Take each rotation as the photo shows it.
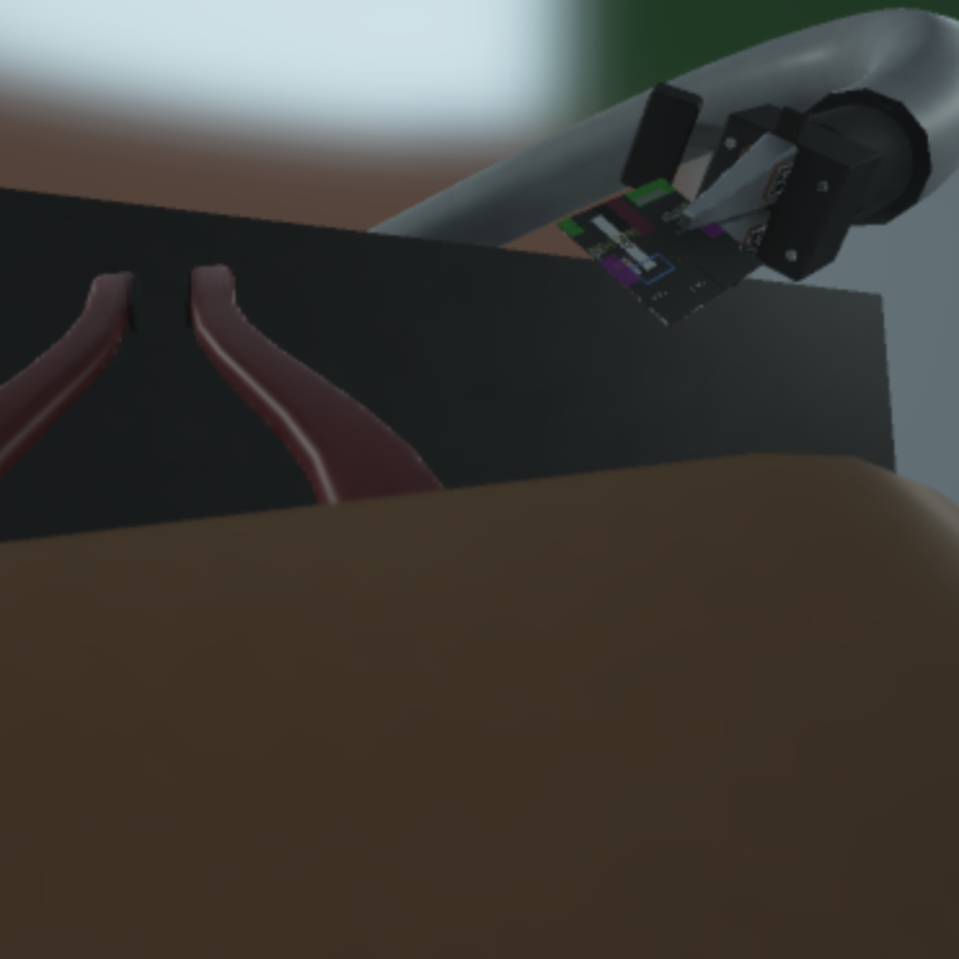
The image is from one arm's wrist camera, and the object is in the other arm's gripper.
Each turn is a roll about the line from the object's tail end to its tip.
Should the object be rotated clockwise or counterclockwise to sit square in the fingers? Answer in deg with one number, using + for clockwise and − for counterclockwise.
-15

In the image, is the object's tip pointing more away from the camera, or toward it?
Toward

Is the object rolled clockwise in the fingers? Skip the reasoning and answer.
Yes
